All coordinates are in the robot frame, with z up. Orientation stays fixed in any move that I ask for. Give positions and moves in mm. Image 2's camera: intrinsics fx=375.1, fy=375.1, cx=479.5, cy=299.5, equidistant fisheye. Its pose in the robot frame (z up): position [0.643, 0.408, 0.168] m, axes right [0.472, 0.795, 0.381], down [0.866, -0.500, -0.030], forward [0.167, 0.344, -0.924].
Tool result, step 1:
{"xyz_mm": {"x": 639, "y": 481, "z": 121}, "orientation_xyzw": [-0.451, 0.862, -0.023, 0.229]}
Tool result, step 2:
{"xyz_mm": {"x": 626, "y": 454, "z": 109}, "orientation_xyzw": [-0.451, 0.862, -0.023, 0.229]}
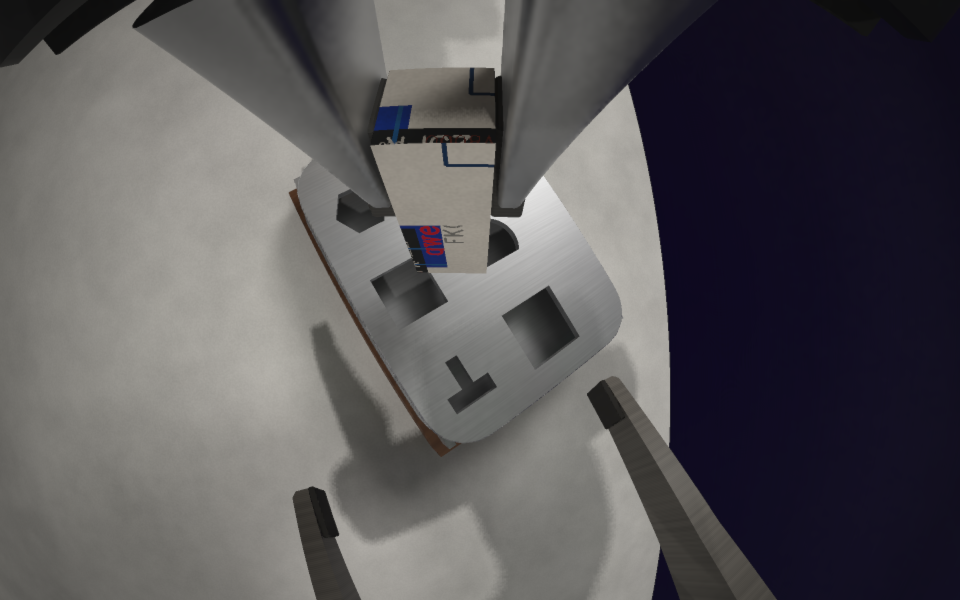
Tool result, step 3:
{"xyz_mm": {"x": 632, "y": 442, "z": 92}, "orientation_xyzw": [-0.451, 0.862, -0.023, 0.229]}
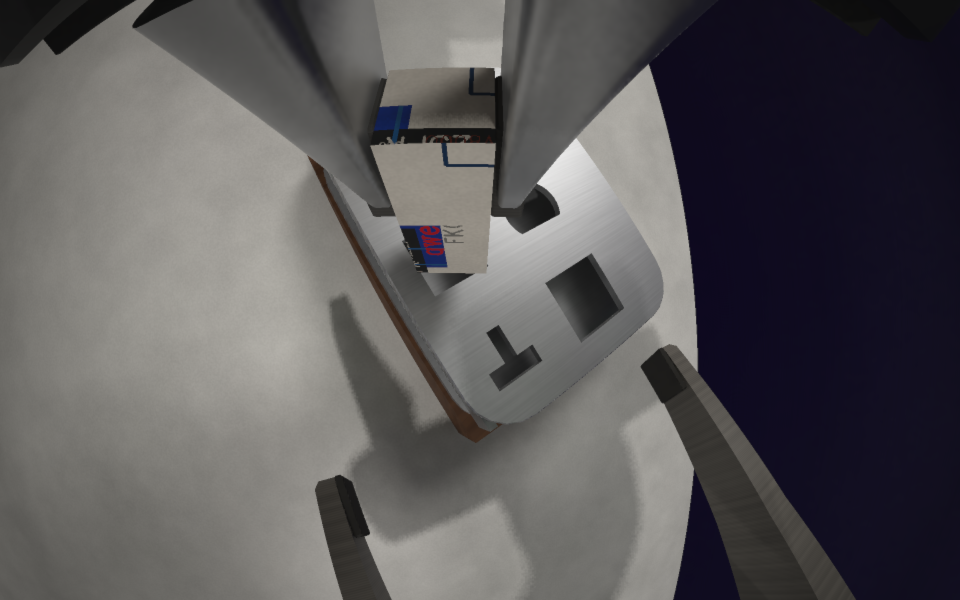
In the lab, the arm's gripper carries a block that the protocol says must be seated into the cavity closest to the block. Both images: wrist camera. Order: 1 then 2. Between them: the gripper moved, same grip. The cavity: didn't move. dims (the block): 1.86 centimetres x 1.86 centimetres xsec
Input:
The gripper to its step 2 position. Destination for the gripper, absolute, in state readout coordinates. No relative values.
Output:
{"x": 626, "y": 454, "z": 109}
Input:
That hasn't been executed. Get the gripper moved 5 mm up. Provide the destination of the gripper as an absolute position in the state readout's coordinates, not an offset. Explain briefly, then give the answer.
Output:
Now at {"x": 632, "y": 442, "z": 92}
Move by {"x": 0, "y": 0, "z": 5}
x: 632 + 0 = 632
y: 442 + 0 = 442
z: 92 + 5 = 97
So: {"x": 632, "y": 442, "z": 97}
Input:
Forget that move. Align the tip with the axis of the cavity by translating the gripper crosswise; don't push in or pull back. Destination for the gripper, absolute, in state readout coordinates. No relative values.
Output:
{"x": 632, "y": 443, "z": 92}
